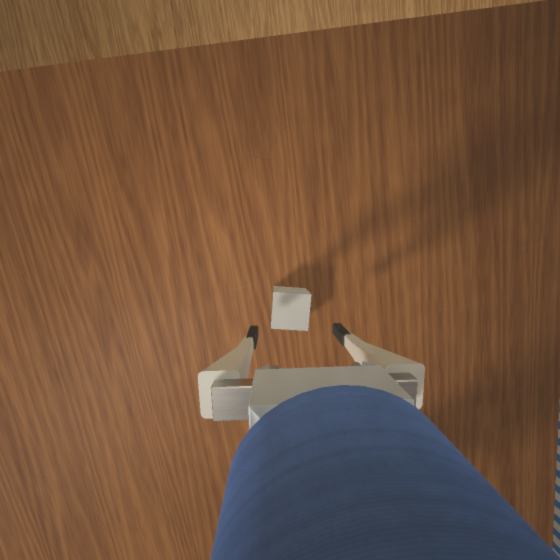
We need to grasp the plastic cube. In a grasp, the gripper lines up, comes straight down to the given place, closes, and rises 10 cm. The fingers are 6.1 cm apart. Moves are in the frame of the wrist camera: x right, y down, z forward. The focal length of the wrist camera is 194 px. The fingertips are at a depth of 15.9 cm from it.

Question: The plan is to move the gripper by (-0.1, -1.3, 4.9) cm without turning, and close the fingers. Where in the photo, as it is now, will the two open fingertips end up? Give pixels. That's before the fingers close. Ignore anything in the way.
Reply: (262, 306) and (318, 304)

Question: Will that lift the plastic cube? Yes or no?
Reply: Yes
